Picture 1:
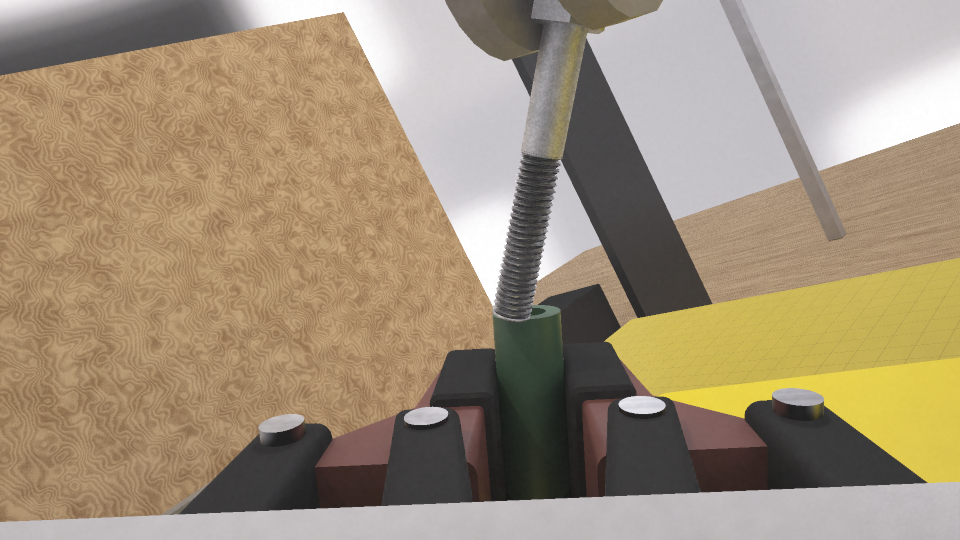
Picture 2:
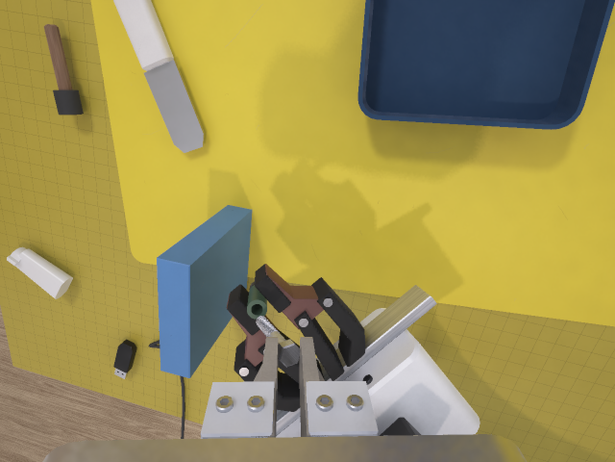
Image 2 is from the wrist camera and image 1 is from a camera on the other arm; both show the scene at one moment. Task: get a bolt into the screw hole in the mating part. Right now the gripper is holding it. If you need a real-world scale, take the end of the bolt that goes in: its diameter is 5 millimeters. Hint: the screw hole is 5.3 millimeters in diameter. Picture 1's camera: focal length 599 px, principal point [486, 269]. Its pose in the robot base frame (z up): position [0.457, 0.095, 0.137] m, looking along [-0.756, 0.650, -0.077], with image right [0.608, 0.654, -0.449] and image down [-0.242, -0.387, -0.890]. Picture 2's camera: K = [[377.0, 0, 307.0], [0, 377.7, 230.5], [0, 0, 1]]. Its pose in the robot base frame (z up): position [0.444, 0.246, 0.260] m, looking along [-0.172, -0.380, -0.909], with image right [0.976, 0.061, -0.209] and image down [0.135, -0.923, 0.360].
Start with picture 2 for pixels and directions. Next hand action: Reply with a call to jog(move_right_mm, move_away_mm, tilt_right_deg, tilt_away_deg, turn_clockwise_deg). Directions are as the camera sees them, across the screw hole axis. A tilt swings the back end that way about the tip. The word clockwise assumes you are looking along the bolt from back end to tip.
jog(-1.9, -5.0, -16, 3, 0)
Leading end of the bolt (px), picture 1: [511, 314]
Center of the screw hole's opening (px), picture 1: [526, 311]
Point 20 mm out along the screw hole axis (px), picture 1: [516, 160]
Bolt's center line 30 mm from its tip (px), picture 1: [558, 65]
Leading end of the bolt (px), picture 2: [260, 320]
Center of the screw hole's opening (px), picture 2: [257, 309]
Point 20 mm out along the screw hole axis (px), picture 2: [255, 327]
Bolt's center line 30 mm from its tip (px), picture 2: [282, 346]
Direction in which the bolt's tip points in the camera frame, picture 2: [-0.39, -0.10, 0.92]
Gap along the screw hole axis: 1 mm
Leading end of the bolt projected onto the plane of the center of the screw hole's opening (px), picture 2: [260, 320]
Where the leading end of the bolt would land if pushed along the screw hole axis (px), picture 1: [511, 321]
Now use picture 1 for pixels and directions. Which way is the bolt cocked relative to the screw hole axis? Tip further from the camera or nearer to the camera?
Further
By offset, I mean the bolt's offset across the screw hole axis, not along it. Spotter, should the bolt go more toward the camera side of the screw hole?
No
